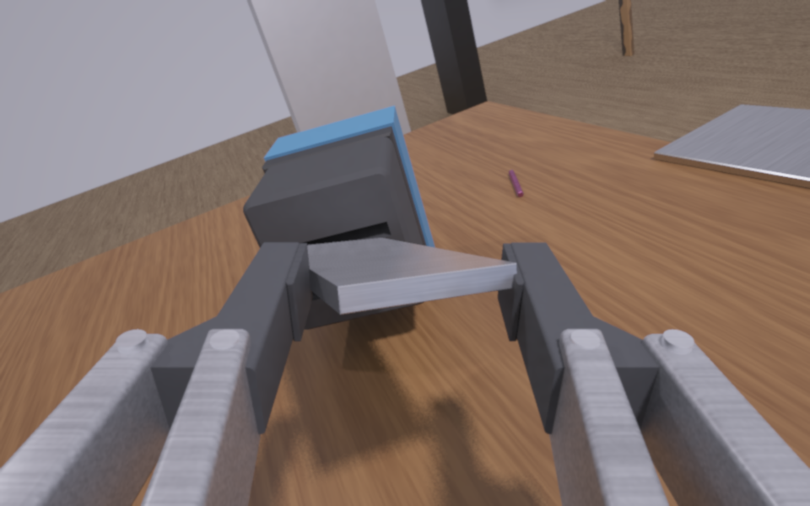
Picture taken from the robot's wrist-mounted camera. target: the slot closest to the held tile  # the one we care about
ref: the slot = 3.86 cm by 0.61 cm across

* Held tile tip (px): [331, 250]
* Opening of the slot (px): [339, 240]
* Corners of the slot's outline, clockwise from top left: [288, 246], [386, 221], [391, 235], [294, 259]
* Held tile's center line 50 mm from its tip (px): [372, 264]
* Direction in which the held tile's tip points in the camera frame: [-0.35, -0.08, 0.93]
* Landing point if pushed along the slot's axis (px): [334, 236]
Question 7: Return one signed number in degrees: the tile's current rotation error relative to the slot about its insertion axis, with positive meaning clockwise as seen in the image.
15
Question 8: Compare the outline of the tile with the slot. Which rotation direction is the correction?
Counterclockwise
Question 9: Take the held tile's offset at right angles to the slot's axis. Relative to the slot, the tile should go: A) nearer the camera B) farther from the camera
B
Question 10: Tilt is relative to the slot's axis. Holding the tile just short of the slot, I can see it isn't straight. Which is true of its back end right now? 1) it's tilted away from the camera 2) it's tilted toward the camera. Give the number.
2
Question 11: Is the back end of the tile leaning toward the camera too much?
Yes
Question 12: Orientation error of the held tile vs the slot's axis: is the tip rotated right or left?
Left
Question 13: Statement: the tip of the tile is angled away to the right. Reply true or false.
false
